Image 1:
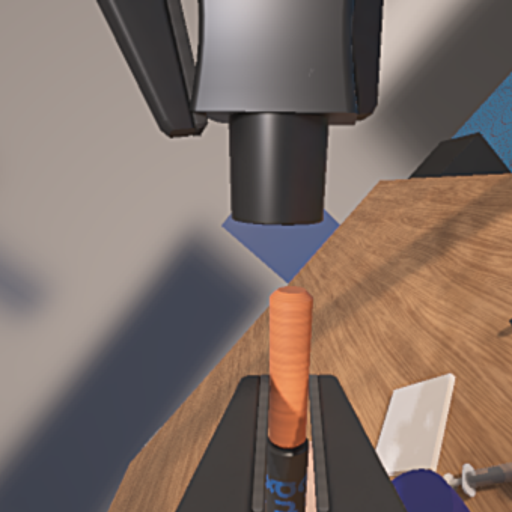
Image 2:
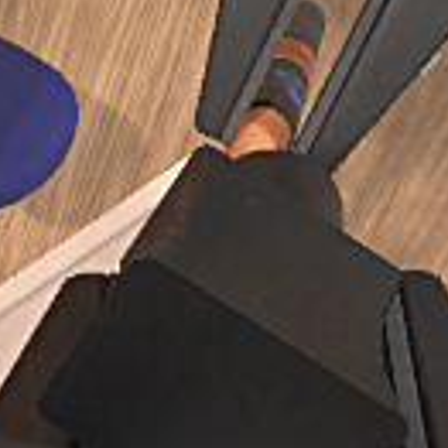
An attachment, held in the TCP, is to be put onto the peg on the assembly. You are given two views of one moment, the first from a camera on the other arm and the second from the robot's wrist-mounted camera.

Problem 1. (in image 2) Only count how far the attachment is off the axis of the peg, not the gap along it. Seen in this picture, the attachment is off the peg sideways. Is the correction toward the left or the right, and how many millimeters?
Toward the left, 5.3 mm

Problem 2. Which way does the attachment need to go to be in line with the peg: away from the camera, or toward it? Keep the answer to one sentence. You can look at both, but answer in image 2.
It needs to go away from the camera.

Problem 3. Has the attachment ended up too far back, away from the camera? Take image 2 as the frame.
No

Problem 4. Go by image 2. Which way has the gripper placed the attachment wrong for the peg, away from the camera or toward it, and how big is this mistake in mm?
Toward the camera, 11.1 mm.
